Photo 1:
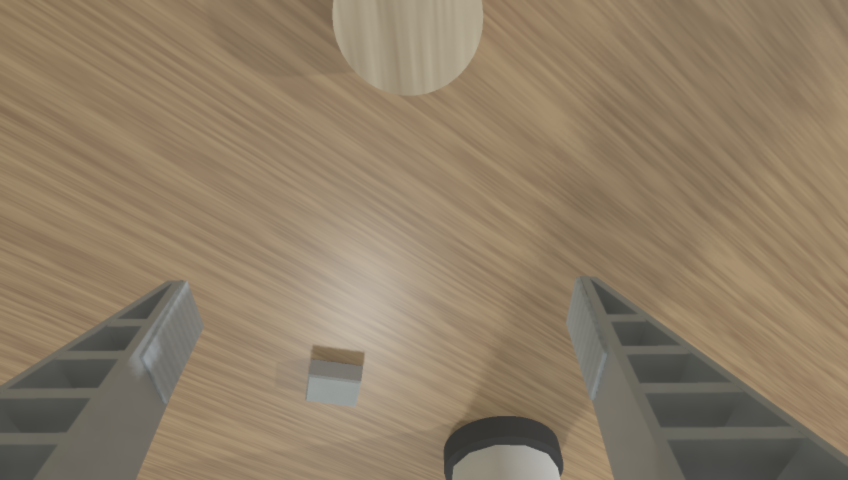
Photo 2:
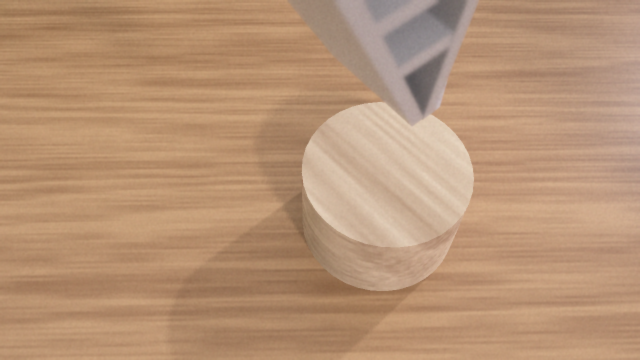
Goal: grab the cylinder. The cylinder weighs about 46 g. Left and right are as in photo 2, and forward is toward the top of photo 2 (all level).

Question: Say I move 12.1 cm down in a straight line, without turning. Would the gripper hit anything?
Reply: No
